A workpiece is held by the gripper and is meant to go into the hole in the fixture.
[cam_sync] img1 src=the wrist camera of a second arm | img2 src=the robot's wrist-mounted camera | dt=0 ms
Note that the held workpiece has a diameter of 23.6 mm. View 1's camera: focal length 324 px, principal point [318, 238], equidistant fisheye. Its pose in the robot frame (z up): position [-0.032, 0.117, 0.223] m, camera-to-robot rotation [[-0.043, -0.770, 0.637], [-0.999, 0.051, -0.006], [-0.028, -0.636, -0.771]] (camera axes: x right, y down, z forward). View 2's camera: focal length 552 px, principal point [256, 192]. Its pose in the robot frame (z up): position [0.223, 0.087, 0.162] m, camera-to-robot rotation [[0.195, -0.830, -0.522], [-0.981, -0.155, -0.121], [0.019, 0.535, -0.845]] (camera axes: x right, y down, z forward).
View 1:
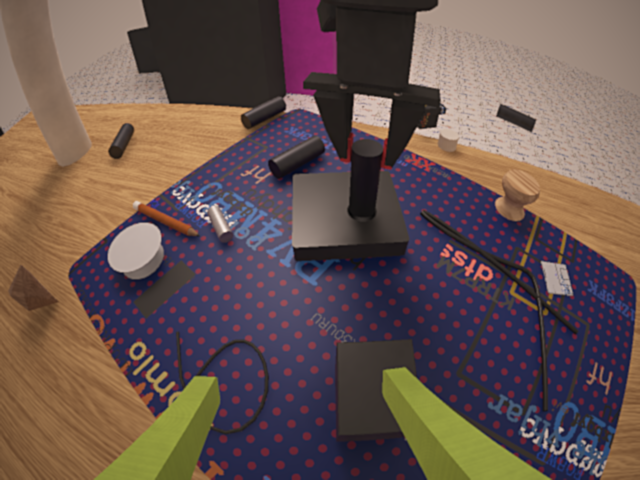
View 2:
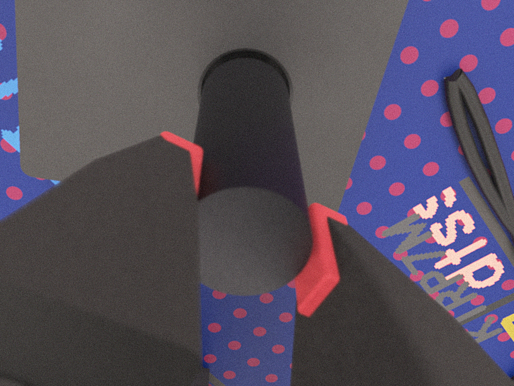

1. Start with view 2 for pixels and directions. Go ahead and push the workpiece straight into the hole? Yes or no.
Yes. It's lined up and straight, so push it straight in.
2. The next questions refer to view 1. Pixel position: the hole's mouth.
[361, 210]
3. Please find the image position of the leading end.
[362, 207]
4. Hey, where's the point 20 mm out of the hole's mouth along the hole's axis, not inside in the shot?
[363, 193]
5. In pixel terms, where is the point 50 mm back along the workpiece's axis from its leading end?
[366, 161]
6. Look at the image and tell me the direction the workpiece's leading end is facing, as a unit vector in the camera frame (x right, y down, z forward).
[0.03, 0.64, 0.77]
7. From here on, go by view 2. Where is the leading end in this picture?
[245, 100]
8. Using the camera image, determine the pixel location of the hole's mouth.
[245, 95]
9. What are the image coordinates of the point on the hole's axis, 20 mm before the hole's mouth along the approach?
[245, 127]
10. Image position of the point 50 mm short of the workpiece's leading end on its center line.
[245, 202]
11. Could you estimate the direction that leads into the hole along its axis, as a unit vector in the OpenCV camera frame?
[-0.02, -0.54, 0.84]
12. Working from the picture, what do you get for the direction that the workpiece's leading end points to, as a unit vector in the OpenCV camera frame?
[-0.02, -0.53, 0.85]
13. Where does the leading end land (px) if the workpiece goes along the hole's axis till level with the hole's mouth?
[245, 95]
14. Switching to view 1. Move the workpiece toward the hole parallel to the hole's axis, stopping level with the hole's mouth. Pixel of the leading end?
[361, 210]
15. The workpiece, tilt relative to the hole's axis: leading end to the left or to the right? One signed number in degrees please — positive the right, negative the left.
0
